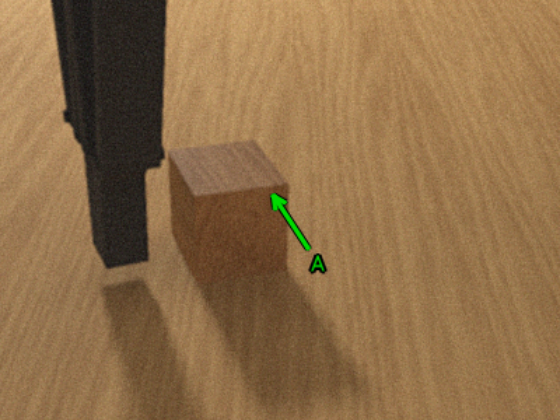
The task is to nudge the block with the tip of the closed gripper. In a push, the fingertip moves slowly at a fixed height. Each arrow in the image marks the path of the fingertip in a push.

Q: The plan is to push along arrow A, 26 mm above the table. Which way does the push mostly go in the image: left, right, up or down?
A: up

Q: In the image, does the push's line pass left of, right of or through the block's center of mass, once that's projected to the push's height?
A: Right of it

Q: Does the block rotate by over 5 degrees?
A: Yes.
